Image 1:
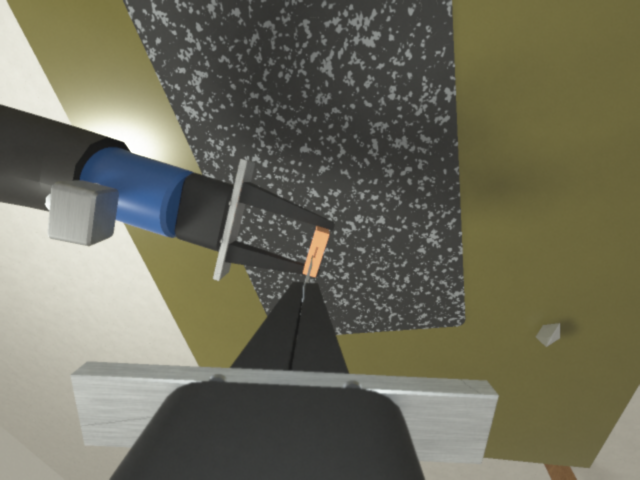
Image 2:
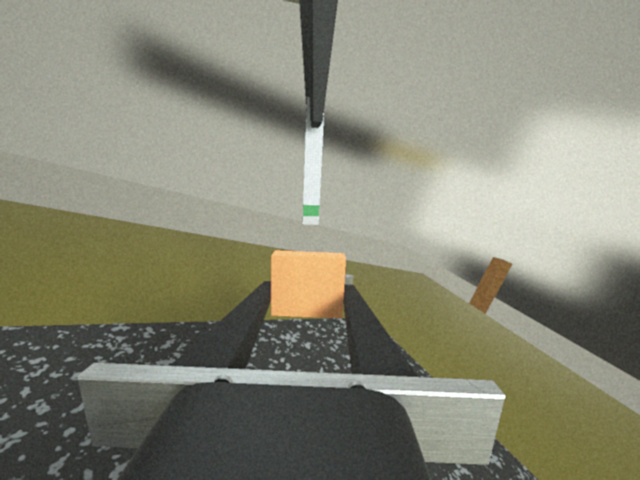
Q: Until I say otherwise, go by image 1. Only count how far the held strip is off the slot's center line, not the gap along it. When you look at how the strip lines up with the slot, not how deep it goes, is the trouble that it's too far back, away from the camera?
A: Yes

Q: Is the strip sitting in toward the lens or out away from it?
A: out

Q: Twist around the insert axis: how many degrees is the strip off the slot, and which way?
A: 14°, counterclockwise

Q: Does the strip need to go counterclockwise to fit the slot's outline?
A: No

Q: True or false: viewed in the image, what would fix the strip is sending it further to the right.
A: True

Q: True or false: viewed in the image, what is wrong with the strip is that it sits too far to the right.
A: False

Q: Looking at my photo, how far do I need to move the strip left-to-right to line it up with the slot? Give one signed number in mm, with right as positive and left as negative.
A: +1.8 mm

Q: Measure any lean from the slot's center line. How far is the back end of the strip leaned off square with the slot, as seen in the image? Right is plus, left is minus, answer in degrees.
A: -2°

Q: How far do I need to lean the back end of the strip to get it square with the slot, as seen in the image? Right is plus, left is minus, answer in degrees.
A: 2°

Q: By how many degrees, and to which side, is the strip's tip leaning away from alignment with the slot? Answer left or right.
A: 2 degrees, right
